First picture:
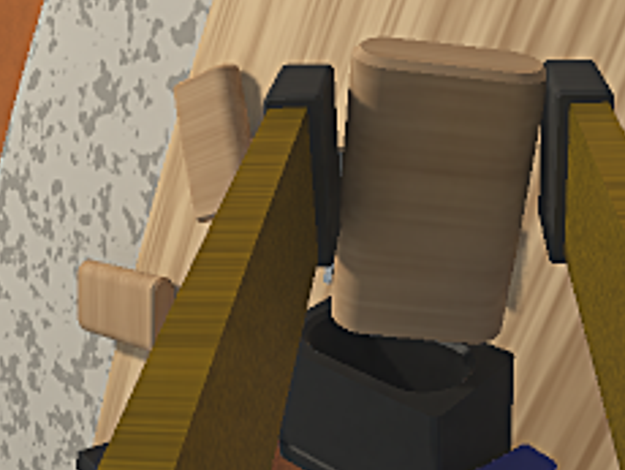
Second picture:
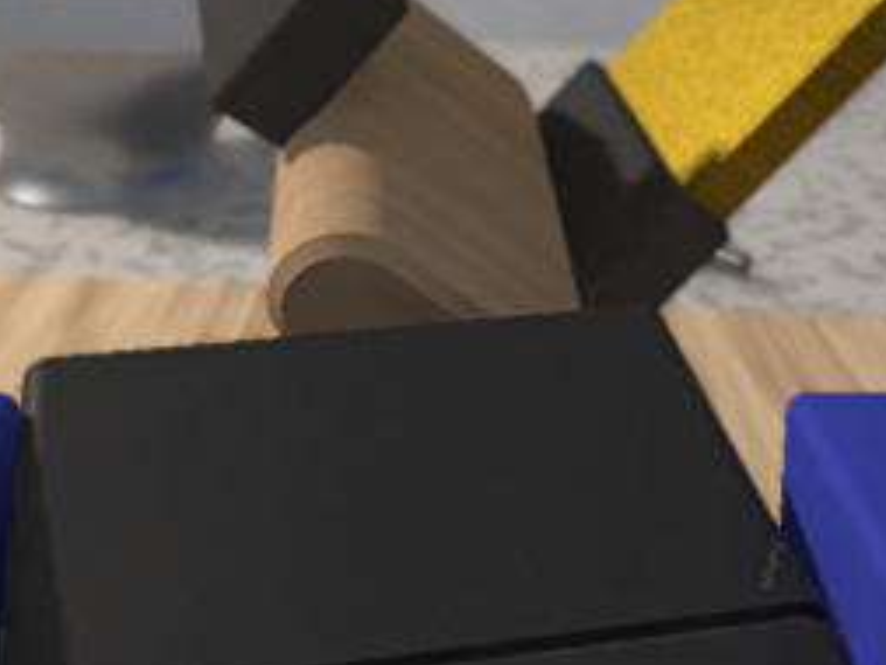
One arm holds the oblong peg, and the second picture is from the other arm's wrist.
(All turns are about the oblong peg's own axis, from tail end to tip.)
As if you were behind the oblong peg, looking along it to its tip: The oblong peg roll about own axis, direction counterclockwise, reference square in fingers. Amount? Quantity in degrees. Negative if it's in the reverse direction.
0
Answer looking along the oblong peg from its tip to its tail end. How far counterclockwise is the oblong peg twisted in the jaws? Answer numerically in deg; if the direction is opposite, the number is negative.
0
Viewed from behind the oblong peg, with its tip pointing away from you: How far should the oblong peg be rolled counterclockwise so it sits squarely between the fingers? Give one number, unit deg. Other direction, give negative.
0
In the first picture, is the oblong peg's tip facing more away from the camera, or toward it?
away
